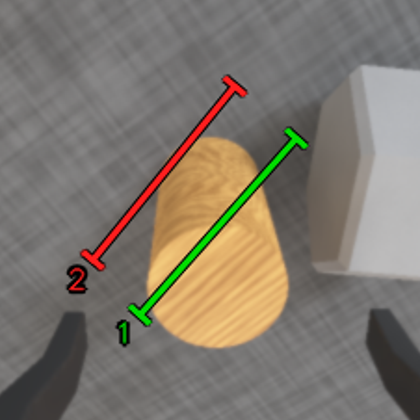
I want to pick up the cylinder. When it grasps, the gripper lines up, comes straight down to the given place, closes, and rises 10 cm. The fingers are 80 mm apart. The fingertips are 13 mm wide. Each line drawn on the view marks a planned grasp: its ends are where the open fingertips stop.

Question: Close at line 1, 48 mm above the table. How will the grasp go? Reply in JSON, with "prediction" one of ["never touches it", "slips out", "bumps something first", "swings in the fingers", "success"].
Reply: {"prediction": "success"}
